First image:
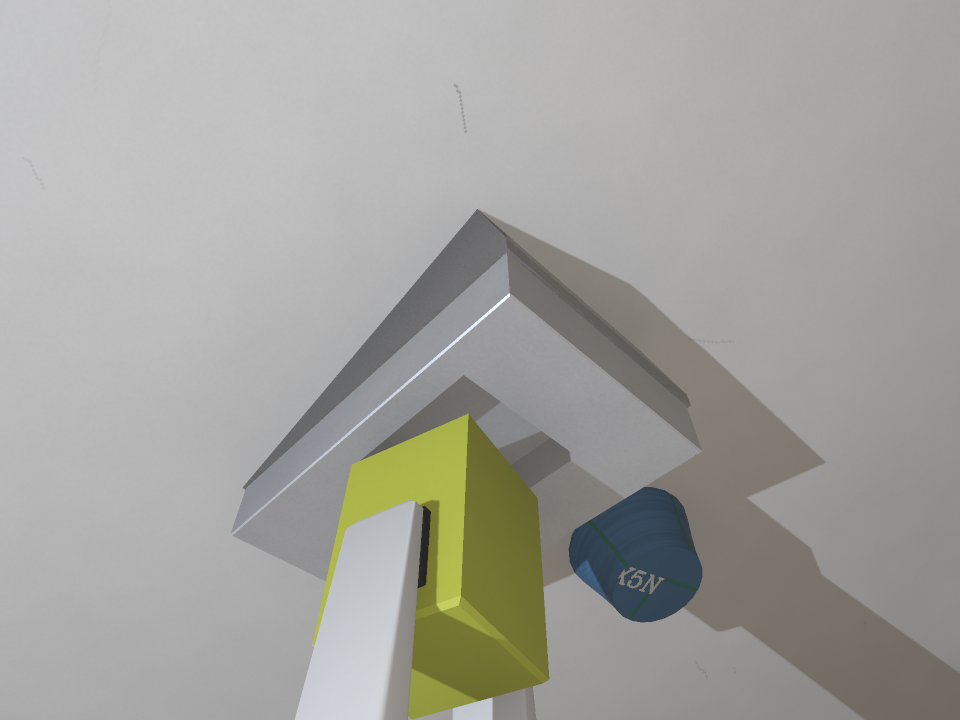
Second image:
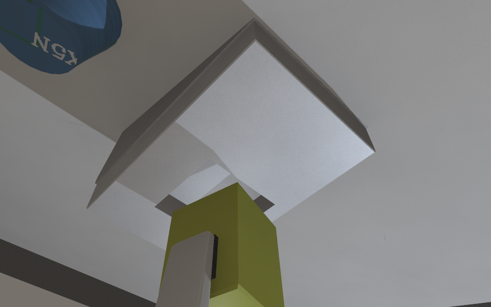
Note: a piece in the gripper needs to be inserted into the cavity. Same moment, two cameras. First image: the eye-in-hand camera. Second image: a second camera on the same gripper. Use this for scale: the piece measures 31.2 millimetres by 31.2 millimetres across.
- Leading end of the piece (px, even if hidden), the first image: [446, 478]
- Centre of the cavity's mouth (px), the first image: [468, 458]
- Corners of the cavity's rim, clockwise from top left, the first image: [359, 460], [463, 375], [576, 456], [471, 527]
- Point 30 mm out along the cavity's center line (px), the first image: [466, 564]
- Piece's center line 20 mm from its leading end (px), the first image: [441, 549]
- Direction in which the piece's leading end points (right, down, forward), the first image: [0.02, -0.62, 0.79]
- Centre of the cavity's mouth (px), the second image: [214, 205]
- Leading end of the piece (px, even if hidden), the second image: [225, 218]
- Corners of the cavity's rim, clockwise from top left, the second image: [154, 206], [209, 158], [275, 204], [218, 244]
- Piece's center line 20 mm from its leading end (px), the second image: [224, 257]
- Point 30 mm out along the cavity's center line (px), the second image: [209, 264]
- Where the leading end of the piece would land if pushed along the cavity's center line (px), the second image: [226, 206]
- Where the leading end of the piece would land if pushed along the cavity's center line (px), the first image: [447, 457]
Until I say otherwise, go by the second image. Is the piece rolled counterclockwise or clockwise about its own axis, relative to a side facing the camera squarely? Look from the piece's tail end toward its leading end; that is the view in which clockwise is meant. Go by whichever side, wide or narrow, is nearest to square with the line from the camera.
Counterclockwise
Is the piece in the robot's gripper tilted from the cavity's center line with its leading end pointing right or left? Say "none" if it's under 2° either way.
none
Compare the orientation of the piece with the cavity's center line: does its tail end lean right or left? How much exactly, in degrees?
1° right
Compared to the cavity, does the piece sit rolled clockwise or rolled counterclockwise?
Clockwise
